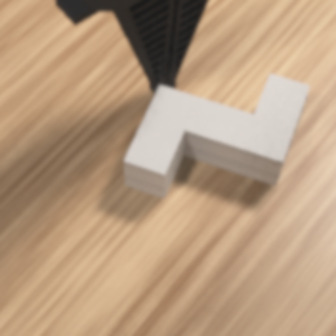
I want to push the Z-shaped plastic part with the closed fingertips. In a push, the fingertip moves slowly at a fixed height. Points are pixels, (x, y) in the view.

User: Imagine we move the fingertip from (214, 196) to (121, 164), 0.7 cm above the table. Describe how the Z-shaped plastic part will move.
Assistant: It slides, and turns clockwise by about 30° (seen from above).
